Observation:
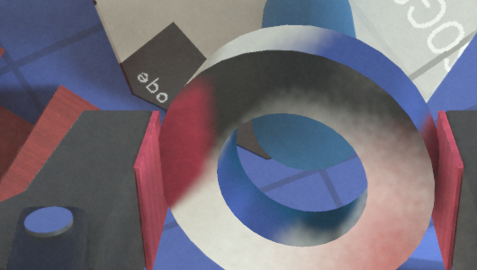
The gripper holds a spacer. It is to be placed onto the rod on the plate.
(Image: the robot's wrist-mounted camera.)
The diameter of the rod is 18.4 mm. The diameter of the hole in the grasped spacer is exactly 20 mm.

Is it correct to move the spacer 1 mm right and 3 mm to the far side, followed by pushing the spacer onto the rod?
Not yet. Tilt the spacer's tail end 13° right, pivoting on its leading end. Then make that move, and guide it straight on.
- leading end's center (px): (305, 150)
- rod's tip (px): (310, 119)
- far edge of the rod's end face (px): (311, 170)
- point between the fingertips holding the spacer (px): (298, 160)
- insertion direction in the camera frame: [0.00, -0.50, 0.87]
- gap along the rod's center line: 16 mm
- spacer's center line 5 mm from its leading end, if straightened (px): (306, 169)
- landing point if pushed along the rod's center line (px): (305, 100)
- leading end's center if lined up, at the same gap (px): (311, 171)
